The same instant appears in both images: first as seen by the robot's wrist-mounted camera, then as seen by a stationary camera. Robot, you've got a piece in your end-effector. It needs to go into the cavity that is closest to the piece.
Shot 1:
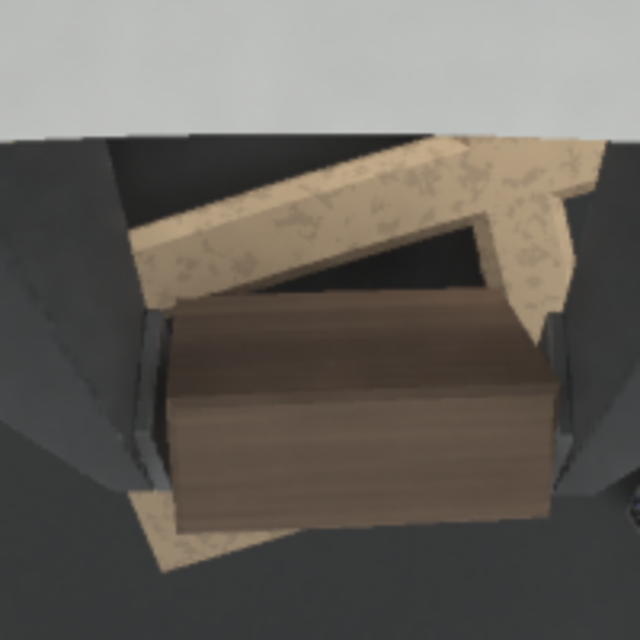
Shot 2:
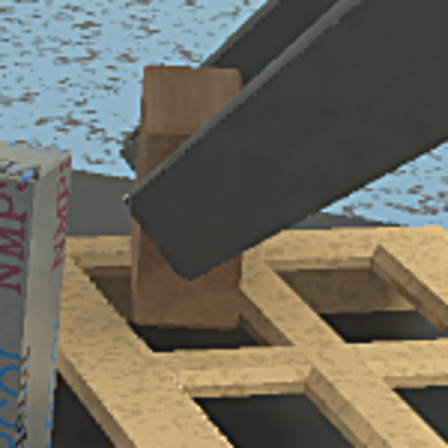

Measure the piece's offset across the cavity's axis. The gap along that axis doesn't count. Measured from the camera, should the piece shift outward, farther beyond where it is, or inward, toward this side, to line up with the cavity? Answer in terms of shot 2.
Outward

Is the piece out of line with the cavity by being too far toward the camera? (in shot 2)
Yes

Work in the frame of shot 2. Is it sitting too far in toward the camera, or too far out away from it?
Too far in toward the camera
